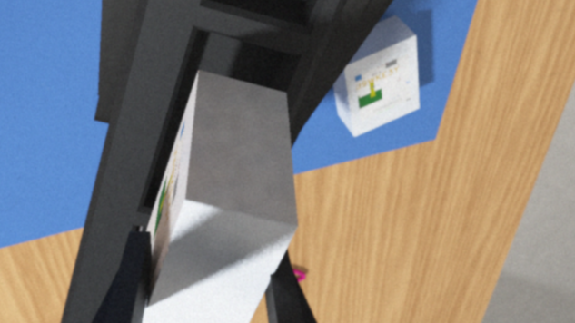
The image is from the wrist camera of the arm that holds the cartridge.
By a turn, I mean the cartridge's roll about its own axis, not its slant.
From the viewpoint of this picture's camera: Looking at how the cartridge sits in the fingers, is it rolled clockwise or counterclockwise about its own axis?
Clockwise
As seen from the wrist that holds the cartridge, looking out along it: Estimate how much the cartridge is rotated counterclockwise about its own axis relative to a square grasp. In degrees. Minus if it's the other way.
-16
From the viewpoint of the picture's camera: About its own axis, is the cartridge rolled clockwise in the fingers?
Yes
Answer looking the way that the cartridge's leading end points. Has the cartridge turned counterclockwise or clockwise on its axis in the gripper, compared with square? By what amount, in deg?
Clockwise, 16°
